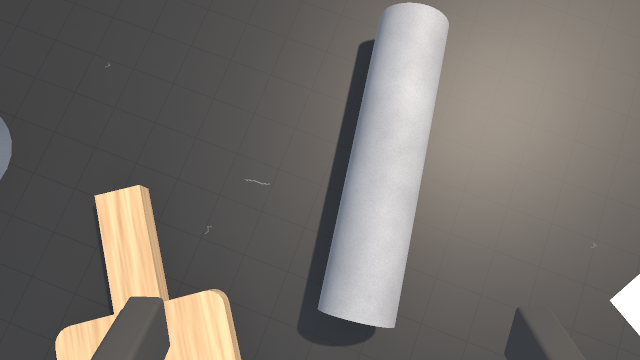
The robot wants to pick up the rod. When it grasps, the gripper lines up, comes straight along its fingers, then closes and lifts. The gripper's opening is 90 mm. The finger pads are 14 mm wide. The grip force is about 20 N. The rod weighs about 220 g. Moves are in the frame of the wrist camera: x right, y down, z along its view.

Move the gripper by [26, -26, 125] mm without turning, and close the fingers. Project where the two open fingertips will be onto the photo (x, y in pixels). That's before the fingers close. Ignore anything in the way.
[293, 200] and [456, 205]

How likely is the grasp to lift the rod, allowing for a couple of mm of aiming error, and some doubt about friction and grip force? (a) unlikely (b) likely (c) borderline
b

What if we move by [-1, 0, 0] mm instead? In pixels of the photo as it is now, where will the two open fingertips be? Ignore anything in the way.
[163, 322] and [504, 330]

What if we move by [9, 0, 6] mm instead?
[209, 315] and [533, 323]

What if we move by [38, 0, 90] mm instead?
[316, 259] and [507, 264]
